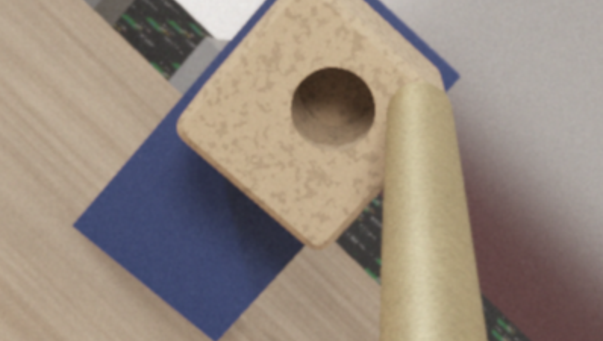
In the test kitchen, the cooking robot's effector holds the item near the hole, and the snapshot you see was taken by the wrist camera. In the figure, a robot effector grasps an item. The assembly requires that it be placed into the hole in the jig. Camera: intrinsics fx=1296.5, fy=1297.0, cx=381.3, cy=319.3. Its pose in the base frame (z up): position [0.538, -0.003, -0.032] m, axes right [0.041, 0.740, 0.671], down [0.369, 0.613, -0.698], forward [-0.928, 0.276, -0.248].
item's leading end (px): (419, 114)
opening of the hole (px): (333, 109)
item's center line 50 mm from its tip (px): (425, 223)
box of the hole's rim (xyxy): [290, 66, 375, 151]
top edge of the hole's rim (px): (332, 66)
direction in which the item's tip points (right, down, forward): [0.01, -0.40, 0.92]
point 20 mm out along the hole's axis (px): (328, 136)
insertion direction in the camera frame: [0.00, -0.34, 0.94]

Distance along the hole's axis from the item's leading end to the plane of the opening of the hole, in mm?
Can't tell exactly when looking along the axis: roughly 0 to 5 mm. A side view would help.
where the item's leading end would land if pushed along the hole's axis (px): (419, 113)
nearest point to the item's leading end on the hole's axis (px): (333, 110)

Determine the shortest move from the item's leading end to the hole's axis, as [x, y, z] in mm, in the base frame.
[-0.5, -10.3, -8.5]

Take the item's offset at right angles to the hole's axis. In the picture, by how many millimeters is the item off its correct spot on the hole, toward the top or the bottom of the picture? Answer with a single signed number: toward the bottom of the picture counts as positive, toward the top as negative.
+1 mm

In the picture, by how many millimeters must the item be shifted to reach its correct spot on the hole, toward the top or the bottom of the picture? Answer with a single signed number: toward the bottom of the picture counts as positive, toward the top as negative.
-1 mm

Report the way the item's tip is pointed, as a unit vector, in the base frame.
[-1.00, 0.02, 0.06]

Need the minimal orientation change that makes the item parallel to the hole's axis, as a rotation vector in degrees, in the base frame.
[0, -4, -2]

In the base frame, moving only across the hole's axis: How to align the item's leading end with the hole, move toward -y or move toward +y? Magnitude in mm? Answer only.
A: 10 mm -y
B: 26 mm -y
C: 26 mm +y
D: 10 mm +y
A

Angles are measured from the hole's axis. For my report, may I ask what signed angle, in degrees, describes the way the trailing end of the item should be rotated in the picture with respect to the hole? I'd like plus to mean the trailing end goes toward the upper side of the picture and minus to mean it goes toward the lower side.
+4°

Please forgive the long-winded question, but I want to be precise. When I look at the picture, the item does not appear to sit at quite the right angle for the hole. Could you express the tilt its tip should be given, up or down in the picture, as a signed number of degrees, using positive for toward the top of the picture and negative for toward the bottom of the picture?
-4°

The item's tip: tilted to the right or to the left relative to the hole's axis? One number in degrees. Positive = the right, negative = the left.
+1
